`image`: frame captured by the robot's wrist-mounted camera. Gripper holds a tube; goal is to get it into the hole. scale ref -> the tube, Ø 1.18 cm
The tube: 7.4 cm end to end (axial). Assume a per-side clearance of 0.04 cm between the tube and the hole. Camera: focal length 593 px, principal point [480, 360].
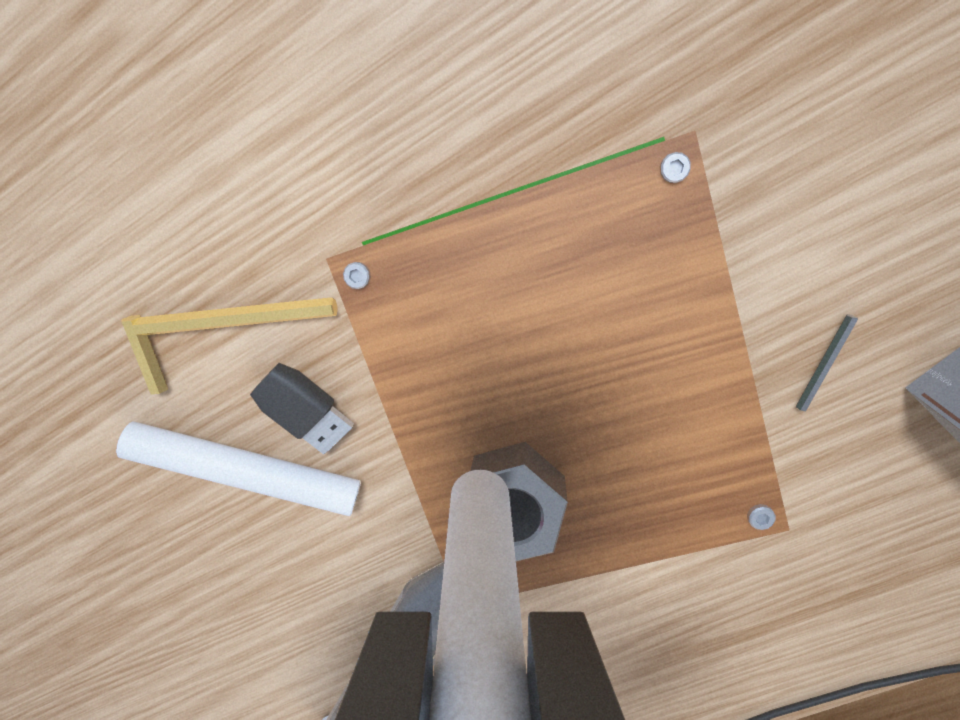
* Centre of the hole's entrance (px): [511, 517]
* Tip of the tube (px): [480, 496]
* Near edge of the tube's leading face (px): [483, 469]
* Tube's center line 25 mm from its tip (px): [480, 570]
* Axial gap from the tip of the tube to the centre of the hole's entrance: 0.53 cm
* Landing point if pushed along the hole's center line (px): [482, 484]
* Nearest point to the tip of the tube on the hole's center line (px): [510, 530]

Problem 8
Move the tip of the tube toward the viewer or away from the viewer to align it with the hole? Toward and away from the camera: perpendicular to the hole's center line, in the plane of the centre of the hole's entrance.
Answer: Away

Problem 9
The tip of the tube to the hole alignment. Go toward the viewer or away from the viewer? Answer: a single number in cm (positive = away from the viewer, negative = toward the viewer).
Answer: 0.67
